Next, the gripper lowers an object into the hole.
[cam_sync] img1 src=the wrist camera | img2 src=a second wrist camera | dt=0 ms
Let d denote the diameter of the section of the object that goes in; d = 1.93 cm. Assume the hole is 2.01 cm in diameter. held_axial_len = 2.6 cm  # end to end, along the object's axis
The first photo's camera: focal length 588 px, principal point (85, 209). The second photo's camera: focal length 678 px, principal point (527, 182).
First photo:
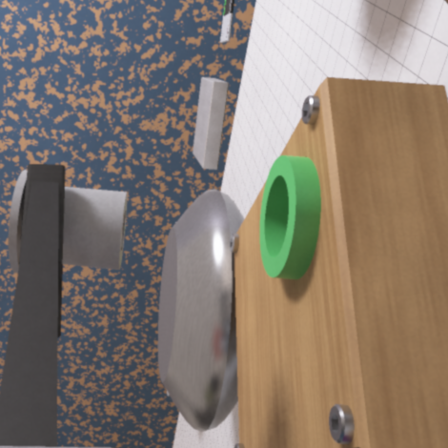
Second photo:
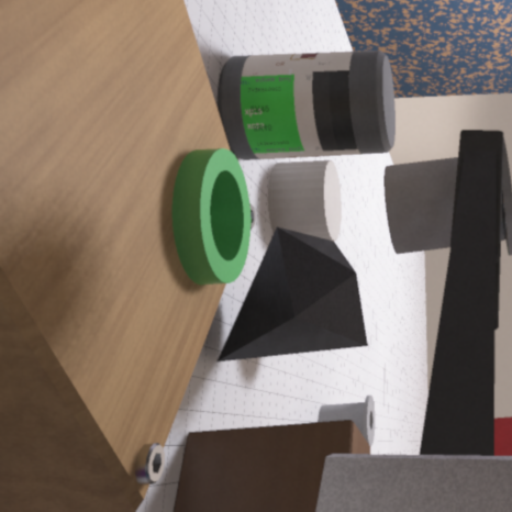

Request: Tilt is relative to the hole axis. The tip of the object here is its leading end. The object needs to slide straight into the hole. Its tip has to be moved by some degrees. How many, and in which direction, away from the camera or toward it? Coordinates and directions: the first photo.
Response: 4 degrees, away from the camera.
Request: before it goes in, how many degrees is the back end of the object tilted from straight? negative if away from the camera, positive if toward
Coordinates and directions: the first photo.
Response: -4°
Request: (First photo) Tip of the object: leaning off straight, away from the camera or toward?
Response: Toward
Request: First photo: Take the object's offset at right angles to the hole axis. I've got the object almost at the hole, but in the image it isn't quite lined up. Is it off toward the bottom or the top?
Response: bottom
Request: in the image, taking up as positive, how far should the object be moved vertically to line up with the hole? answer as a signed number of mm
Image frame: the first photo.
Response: +6.6 mm
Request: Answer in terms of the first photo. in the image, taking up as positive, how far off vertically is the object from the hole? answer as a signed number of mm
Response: -6.6 mm
